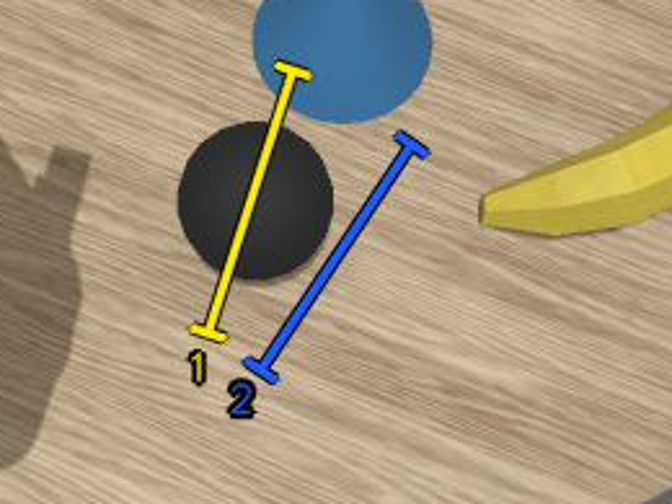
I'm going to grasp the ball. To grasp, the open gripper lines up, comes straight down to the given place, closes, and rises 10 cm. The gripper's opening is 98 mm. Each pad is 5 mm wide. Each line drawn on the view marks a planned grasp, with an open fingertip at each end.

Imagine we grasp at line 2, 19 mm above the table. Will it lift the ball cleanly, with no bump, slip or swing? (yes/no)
no
